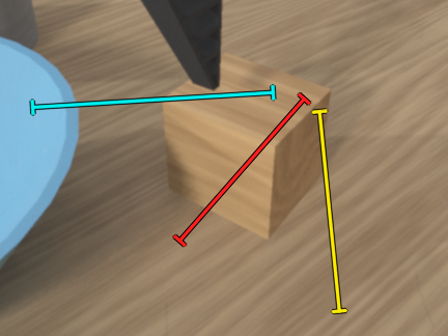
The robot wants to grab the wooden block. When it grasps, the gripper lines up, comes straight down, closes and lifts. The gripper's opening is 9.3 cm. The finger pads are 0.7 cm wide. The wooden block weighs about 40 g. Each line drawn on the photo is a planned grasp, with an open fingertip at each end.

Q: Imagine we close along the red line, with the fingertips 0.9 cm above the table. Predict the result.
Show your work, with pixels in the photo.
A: Open fingertips: [179, 240] and [304, 98]
Way in: clear.
The fingers overlap it by 3.1 cm from their tips.
Width at the pads: 3.7 cm
Once gripped, the pads press on it head-on.
Weight: about 40 g
Center of mass: [246, 141], 0.0 cm horizontally from the middle of where it's gripped
The pads can hold that.
Answer: It's held firmly, and lifts cleanly.
